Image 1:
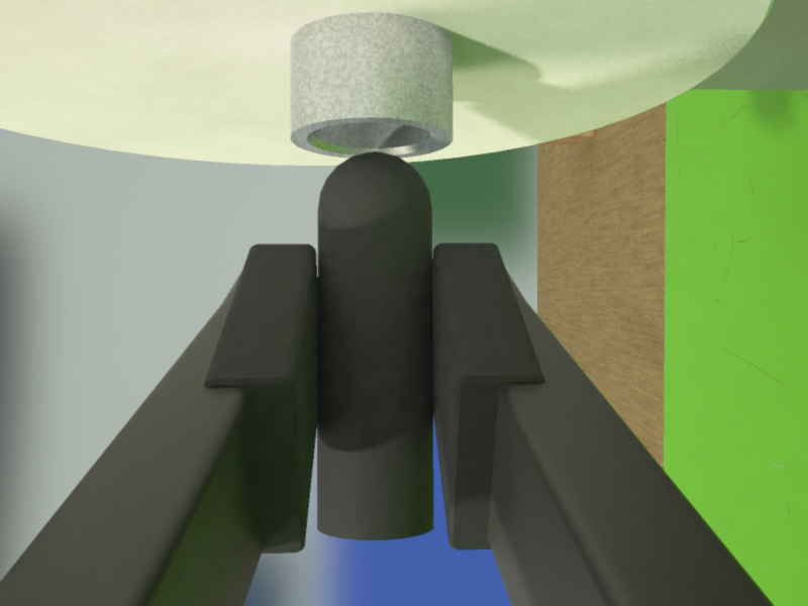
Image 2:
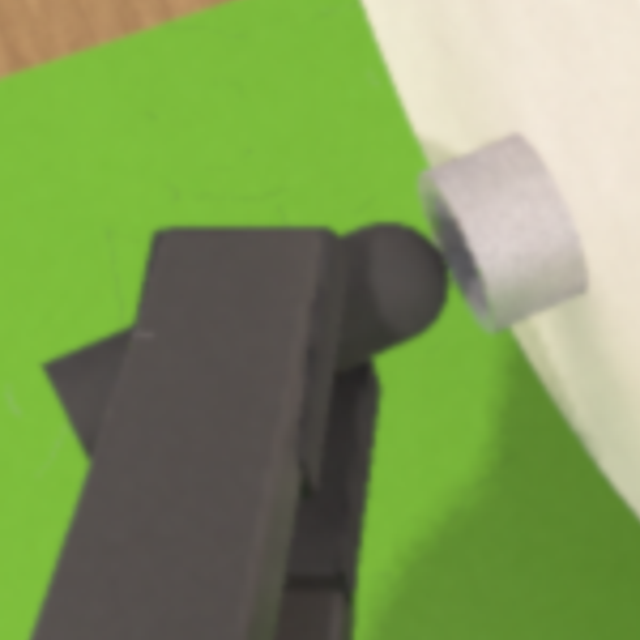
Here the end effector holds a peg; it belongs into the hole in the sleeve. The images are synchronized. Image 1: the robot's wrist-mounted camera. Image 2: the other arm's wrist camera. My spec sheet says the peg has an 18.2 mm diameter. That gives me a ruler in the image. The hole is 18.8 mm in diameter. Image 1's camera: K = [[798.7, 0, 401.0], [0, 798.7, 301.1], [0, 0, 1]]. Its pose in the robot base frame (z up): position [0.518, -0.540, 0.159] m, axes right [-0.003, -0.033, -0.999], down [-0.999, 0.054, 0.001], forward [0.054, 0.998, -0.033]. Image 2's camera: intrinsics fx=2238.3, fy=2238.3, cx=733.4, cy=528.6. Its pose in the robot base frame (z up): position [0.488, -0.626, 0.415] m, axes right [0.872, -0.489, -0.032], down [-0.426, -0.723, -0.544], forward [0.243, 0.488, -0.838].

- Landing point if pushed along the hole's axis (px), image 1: (375, 141)
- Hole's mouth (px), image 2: (456, 254)
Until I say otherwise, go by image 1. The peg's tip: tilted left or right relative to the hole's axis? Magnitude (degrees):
0 degrees
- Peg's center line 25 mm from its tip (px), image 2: (287, 326)
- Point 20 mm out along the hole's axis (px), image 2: (333, 308)
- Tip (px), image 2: (442, 259)
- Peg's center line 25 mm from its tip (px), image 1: (375, 310)
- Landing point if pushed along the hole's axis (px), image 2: (455, 253)
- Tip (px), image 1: (375, 154)
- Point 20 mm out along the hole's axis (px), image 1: (372, 265)
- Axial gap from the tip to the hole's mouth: 2 mm
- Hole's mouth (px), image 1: (371, 140)
